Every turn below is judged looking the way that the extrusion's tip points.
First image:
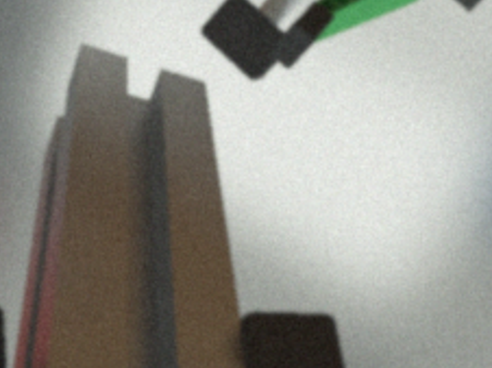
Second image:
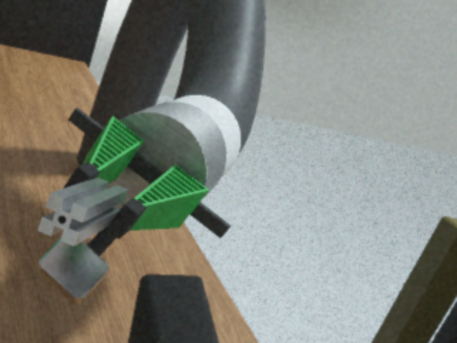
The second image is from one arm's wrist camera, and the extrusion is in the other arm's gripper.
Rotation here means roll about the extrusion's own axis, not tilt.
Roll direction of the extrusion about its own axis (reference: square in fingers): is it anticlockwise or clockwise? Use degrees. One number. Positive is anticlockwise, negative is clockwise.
-16.5
